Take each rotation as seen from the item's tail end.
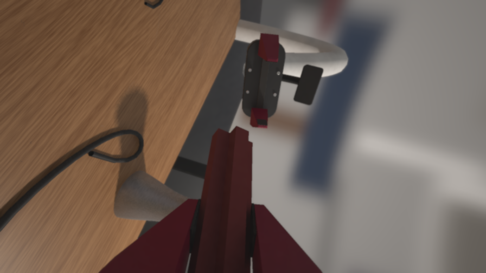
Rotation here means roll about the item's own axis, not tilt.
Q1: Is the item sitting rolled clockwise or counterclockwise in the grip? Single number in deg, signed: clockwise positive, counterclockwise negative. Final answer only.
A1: 26

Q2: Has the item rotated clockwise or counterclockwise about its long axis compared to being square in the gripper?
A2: Clockwise
